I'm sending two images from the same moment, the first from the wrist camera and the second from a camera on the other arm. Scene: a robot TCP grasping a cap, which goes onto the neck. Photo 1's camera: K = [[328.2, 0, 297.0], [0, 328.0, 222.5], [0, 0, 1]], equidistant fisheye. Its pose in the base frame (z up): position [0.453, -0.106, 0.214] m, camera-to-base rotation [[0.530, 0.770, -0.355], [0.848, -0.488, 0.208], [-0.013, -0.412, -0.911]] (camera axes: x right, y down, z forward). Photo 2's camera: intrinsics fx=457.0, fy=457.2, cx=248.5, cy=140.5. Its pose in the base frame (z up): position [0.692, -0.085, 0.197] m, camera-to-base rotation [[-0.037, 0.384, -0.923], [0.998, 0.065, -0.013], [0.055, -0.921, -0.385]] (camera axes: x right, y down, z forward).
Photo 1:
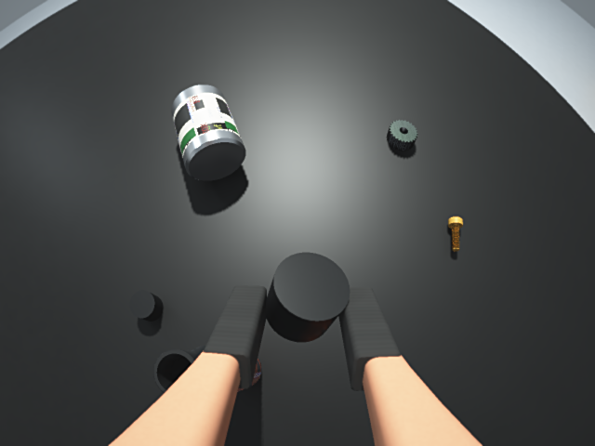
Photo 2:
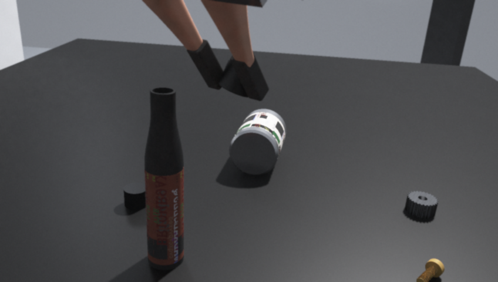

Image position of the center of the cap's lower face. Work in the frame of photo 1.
[298, 310]

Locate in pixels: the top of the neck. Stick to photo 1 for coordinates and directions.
[175, 373]

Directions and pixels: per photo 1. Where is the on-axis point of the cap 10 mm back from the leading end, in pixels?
[307, 294]

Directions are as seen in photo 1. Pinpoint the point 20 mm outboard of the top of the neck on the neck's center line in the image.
[145, 374]

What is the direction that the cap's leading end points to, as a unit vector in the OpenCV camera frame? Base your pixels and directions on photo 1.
[-0.23, 0.64, 0.74]

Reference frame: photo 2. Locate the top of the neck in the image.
[162, 90]

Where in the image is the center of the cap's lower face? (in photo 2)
[233, 90]

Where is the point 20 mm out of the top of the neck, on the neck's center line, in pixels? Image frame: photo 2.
[162, 56]

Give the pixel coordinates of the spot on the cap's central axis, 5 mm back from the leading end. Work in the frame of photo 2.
[237, 82]

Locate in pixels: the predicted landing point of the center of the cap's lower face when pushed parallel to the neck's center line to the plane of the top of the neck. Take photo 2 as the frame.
[233, 96]

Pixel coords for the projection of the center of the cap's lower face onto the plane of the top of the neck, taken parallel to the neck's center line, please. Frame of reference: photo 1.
[298, 312]

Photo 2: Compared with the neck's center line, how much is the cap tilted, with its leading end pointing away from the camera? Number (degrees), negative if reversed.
-4

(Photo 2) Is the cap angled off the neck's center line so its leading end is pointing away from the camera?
No

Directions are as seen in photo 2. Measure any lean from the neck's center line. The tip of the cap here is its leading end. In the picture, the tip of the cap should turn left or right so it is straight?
right

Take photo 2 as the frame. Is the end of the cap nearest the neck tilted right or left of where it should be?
left

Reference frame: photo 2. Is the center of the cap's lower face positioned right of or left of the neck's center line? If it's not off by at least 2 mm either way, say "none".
Right

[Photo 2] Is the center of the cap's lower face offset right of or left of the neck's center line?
Right

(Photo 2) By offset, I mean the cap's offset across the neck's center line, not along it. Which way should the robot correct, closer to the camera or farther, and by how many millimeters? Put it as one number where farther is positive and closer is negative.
+8.0 mm
